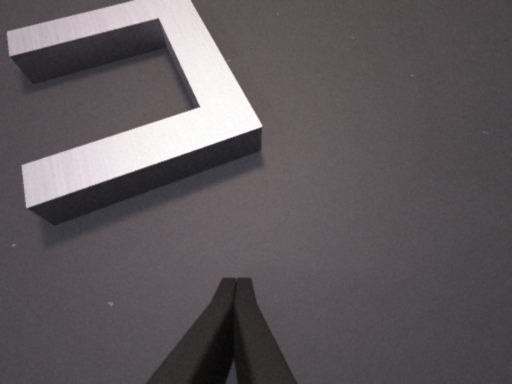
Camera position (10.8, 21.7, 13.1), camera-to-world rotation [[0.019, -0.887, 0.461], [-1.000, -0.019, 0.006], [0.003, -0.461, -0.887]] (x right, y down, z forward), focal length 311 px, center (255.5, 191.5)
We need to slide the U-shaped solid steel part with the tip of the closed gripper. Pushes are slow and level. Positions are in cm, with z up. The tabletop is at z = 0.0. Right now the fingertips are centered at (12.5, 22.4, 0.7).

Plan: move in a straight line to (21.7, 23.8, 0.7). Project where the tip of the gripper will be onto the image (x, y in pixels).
(218, 115)

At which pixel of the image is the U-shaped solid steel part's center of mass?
(148, 82)

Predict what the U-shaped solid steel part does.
It slides, and turns counterclockwise by about 15° (seen from above).
